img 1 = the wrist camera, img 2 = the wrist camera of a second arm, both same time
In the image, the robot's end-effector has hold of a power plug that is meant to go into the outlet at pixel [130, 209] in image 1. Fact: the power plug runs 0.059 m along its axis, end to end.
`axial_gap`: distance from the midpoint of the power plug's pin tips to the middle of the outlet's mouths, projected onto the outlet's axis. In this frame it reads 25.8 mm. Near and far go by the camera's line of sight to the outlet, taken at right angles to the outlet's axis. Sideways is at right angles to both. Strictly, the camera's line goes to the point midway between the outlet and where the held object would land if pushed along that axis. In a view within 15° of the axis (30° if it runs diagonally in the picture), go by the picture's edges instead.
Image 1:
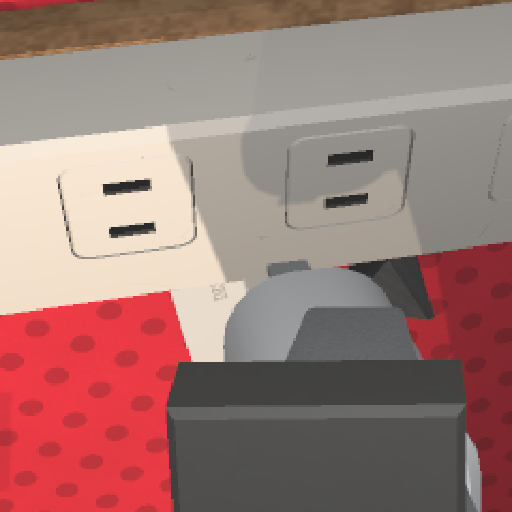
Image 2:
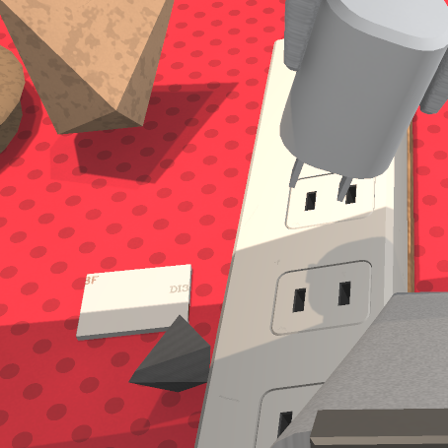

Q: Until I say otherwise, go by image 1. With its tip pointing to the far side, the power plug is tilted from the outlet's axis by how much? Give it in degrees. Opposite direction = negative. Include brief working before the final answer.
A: If it were straight, the power plug would be seen about 60° from end-on
It's seen about 28° from end-on
Its back end leans 60 - 28 = 32° to the near side, so its tip points to the far side
Answer: 32
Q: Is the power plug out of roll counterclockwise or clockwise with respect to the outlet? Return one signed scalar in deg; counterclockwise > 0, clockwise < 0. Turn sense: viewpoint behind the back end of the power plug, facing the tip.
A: -3
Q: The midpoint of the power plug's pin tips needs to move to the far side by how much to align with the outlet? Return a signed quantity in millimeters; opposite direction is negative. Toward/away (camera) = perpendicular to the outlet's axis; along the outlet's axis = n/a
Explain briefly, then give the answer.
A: Image 1: tip at (288, 302), outlet at (130, 209)
Image 2: tip at (316, 186), outlet at (330, 197)
Let g be the gap along the axis, d the offset away from image 1's camera, and s the offset to the right in image 1
s ≈ 23.1 mm
In image 1 it looks 17.7 mm out along the axis: 0.82 g + 0.58 d - 0.04 s = 17.7
In image 2 it looks -2.2 mm across the axis (right is positive): -0.96 d - 0.28 s = -2.2
Solving: g = 25.9 mm, d = -4.4 mm
Answer: 4.4
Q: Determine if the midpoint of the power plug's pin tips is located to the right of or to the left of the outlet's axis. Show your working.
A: Tip at (288, 302), outlet at (130, 209)
Gap along the axis ≈ 25.8 mm
Pushed straight in, it lands at (262, 172)
Its miss has a component of 136.6 px right
Scale that way ≈ 5.91 px/mm
Offset = 136.6 / 5.91 = 23.1 mm
Answer: right
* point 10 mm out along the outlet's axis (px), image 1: (135, 258)
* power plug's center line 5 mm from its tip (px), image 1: (293, 316)
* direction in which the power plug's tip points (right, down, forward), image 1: [-0.22, -0.26, 0.94]
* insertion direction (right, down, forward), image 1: [-0.20, -0.74, 0.64]
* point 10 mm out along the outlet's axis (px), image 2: (320, 173)
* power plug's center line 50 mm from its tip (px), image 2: (379, 33)
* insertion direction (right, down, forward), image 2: [0.21, 0.67, 0.72]
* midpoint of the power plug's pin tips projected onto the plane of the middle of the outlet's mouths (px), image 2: (344, 251)
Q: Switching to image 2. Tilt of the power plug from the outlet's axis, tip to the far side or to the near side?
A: far side
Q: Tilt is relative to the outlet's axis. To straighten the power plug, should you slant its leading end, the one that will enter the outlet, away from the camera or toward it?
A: toward
